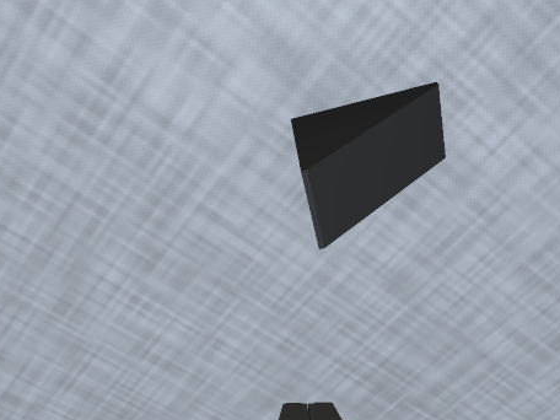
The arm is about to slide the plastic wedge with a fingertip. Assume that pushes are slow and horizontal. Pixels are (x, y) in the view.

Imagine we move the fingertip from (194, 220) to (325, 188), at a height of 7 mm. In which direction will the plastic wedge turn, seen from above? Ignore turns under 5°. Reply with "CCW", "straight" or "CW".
CCW

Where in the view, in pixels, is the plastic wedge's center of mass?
(354, 159)

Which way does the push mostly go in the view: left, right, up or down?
right
